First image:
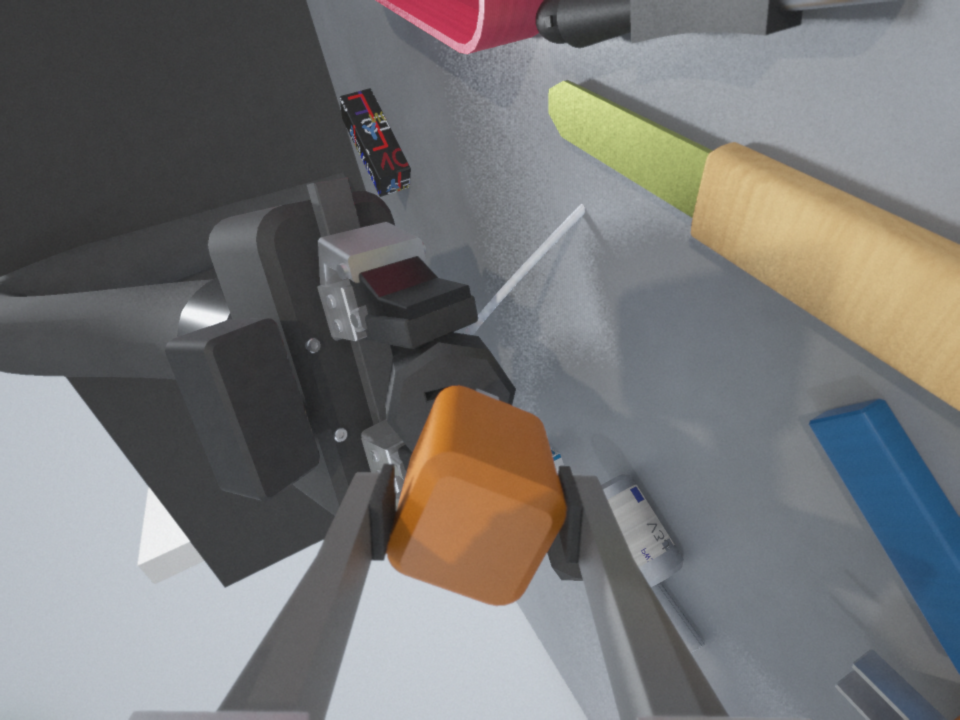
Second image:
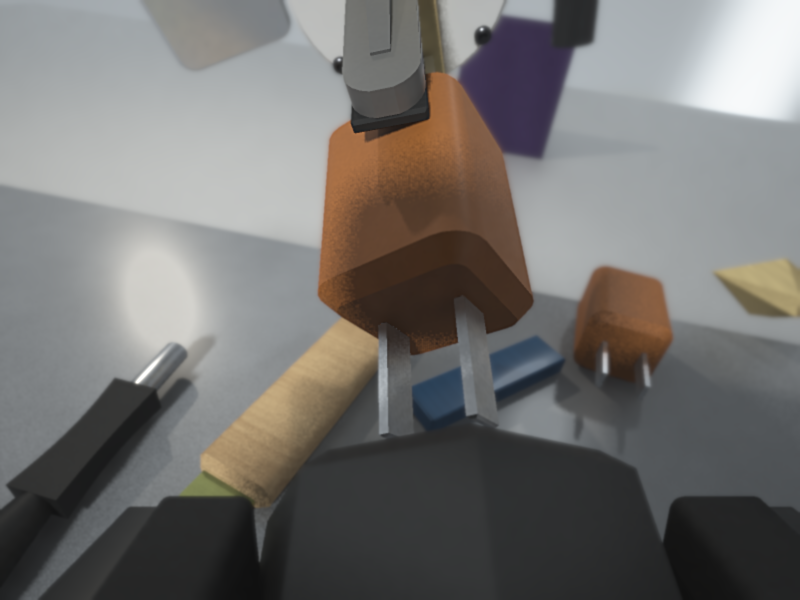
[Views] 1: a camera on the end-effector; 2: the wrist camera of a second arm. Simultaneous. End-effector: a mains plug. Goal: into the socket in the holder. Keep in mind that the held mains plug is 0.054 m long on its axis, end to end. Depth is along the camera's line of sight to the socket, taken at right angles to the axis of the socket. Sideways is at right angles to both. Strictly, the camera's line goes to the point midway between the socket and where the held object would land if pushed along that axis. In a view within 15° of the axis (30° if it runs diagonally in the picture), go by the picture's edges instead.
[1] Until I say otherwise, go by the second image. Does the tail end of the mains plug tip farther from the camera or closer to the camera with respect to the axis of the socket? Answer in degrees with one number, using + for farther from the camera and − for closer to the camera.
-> -11

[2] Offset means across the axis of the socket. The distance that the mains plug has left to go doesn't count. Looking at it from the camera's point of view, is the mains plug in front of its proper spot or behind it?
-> behind

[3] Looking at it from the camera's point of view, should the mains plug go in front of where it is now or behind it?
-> front

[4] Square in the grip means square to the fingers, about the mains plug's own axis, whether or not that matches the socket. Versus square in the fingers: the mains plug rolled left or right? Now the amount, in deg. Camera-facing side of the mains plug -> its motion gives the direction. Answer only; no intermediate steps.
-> left, 22 degrees

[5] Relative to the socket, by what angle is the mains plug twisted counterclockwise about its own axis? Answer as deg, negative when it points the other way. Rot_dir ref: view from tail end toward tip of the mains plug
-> -34

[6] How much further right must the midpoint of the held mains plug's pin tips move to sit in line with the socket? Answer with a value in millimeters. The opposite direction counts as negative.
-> 3
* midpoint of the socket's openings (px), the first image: [443, 414]
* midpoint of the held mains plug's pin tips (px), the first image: [477, 415]
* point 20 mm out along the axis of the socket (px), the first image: [454, 445]
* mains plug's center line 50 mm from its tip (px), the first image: [475, 528]
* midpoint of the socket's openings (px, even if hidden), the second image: [466, 487]
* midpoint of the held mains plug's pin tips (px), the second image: [438, 433]
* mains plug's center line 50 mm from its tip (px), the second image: [418, 159]
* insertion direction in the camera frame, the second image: [0.00, 0.74, -0.67]
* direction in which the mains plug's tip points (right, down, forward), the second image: [0.03, 0.86, -0.51]
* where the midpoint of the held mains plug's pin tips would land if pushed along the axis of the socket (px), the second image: [443, 513]
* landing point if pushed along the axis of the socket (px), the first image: [470, 401]

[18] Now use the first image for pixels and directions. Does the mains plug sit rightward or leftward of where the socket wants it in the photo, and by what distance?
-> Rightward, 8 mm

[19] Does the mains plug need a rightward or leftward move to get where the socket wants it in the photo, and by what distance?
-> Leftward, 8 mm

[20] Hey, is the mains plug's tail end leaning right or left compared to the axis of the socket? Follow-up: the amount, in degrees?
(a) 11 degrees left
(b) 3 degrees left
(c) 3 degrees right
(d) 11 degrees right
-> a

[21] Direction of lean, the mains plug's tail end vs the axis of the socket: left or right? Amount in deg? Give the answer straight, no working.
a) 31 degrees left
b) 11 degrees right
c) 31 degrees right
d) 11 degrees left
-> d
